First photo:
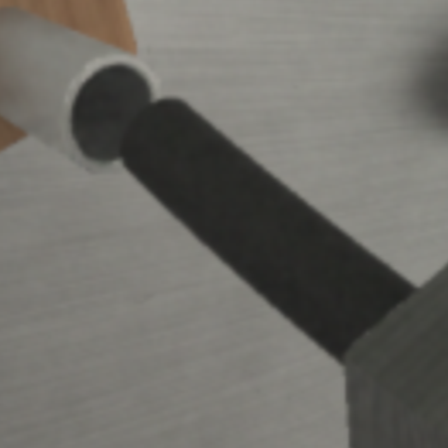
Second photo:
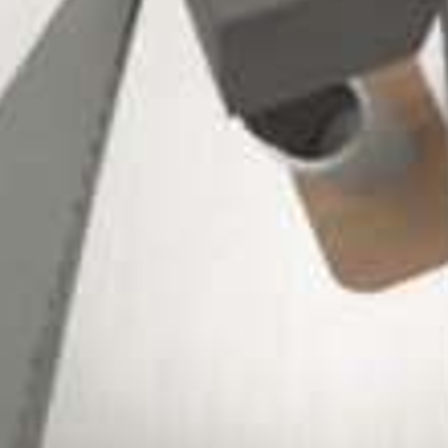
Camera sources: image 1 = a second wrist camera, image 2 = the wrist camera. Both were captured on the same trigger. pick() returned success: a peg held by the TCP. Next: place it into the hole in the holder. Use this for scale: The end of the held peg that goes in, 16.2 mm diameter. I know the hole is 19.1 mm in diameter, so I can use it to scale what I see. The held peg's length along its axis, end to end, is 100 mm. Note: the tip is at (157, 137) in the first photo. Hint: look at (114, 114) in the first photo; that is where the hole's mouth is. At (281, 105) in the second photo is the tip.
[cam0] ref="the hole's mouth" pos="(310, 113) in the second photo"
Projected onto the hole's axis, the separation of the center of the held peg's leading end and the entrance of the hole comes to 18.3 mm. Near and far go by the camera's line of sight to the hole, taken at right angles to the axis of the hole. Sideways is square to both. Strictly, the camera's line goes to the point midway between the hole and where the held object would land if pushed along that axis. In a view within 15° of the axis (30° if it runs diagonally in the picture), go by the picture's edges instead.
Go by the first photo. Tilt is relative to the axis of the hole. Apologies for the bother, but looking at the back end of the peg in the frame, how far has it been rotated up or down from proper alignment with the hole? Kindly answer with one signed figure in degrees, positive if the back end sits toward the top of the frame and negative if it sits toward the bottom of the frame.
-12.4°
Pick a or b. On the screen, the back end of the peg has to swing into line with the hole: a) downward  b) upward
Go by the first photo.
b
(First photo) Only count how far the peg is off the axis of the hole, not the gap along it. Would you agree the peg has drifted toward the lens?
Yes
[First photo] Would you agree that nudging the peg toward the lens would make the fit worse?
Yes
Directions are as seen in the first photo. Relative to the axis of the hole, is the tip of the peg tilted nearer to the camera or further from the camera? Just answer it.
nearer
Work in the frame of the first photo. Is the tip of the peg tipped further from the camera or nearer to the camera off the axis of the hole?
nearer
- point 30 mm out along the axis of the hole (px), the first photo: (205, 159)
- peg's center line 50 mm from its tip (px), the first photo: (355, 307)
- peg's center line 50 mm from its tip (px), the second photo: (287, 23)
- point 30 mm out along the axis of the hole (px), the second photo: (268, 82)
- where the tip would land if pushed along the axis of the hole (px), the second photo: (305, 122)
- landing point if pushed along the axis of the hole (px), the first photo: (106, 111)
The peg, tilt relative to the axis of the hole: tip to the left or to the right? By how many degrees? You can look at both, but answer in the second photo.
left, 15.8°
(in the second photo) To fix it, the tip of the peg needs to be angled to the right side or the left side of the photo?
It needs to be angled to the right side.
